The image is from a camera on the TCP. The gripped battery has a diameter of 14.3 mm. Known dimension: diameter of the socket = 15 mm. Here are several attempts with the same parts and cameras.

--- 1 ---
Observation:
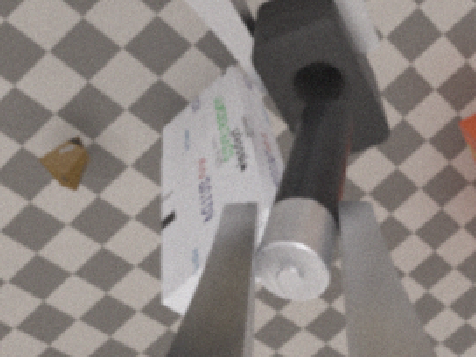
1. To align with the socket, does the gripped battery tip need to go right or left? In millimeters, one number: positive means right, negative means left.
-1
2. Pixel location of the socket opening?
(319, 87)
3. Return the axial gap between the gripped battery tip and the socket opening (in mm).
13

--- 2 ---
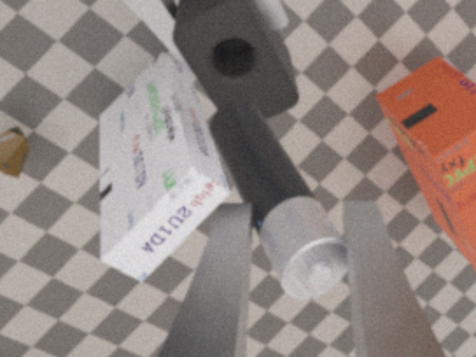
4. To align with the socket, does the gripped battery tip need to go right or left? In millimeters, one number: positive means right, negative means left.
0
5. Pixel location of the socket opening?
(233, 60)
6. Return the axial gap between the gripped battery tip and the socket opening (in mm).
38
